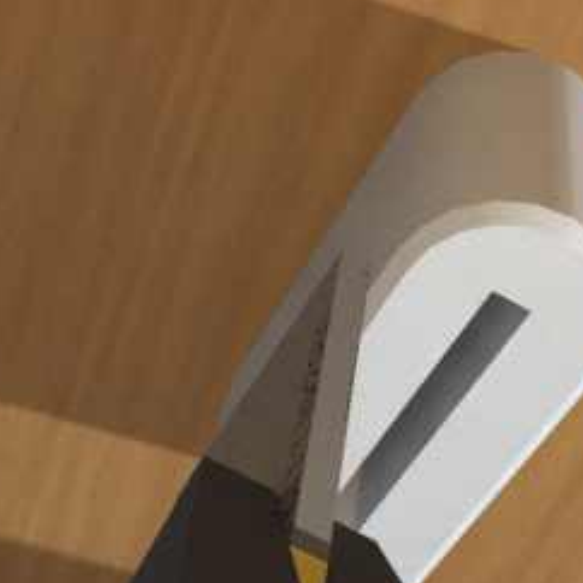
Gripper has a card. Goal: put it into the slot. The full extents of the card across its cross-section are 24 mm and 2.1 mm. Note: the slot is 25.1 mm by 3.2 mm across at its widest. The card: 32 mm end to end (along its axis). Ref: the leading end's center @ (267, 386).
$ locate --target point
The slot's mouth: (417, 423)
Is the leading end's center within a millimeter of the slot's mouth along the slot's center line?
no

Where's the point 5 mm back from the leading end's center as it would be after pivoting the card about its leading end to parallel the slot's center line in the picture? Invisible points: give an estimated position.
(258, 430)

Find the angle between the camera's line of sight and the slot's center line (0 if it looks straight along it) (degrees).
37

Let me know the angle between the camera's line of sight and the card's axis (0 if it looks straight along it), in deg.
36

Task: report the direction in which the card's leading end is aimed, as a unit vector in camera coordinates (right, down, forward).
[0.14, -0.64, 0.76]

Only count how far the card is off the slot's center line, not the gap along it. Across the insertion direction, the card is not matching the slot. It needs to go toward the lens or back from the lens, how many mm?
Back from the lens, 7 mm.

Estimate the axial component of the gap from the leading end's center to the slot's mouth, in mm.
7

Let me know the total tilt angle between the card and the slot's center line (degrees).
0

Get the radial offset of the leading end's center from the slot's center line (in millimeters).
13
